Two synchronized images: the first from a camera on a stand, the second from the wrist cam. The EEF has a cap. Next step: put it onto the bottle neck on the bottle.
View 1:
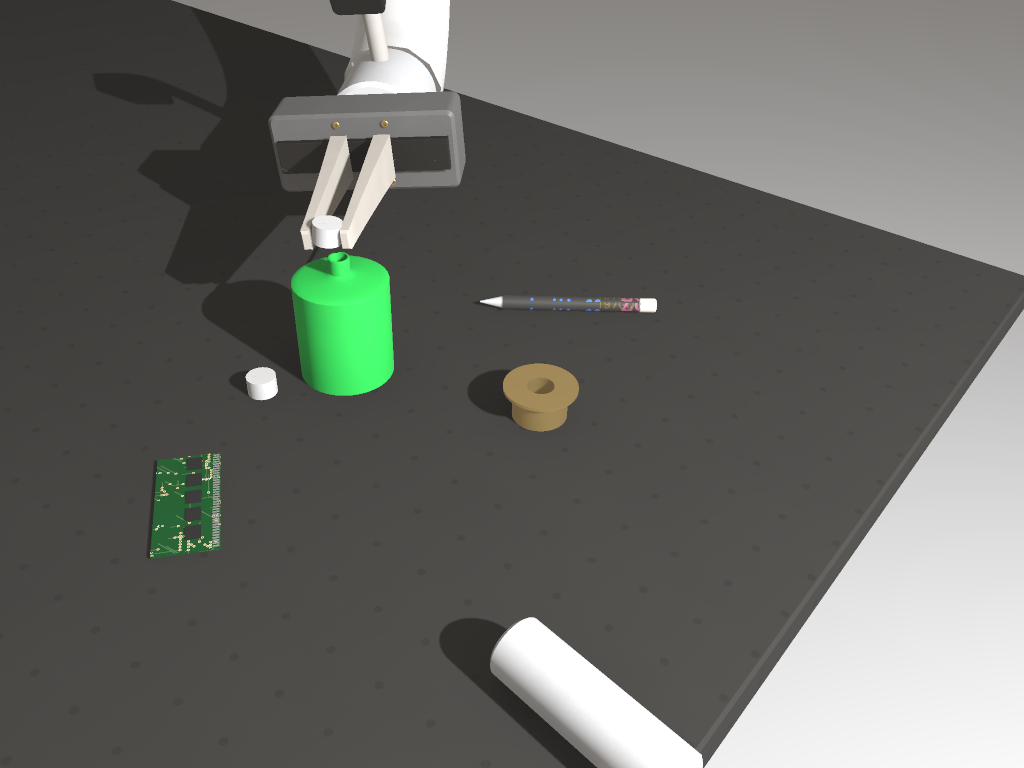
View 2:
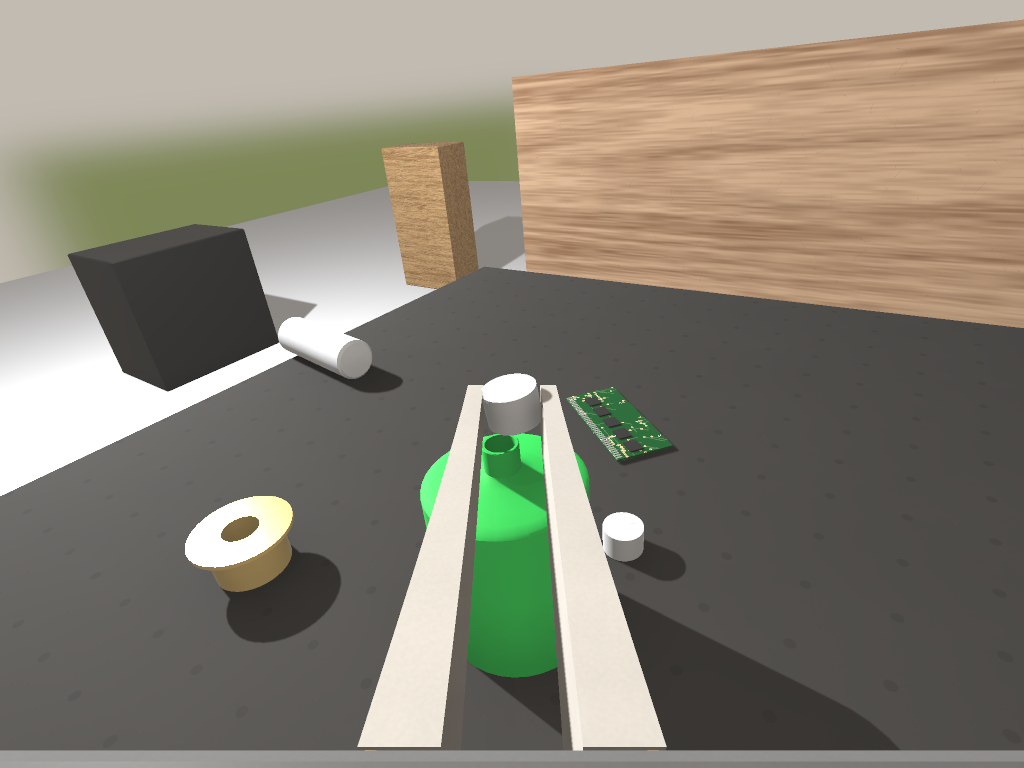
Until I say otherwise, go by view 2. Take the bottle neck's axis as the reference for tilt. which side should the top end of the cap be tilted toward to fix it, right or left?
right

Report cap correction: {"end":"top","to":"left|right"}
{"end":"top","to":"right"}

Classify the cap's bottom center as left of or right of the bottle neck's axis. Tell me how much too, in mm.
right, 6.1 mm

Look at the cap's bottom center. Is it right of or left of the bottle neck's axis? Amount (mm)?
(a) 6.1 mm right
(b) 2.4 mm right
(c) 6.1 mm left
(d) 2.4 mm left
a

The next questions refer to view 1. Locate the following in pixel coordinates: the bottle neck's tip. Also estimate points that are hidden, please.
(338, 257)

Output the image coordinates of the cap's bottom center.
(327, 241)

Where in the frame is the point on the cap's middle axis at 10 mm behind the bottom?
(327, 226)

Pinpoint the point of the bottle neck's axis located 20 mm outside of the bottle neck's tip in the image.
(335, 227)

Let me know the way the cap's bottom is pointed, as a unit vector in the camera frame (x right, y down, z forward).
[-0.14, 0.79, 0.60]

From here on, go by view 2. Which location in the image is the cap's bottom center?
(515, 420)

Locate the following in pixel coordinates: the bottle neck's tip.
(499, 443)

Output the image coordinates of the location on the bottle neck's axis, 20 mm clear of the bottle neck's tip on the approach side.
(494, 393)

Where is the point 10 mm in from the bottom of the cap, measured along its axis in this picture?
(509, 394)

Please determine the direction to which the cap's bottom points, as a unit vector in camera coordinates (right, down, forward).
[0.19, 0.86, 0.47]

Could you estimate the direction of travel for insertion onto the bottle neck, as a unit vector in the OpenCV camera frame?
[0.09, 0.88, 0.47]

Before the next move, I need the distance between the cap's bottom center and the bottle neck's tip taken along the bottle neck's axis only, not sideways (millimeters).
9.8 mm

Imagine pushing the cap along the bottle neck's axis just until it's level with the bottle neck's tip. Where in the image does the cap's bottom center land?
(518, 444)

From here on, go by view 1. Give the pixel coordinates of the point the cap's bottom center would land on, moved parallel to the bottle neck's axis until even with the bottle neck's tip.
(328, 255)
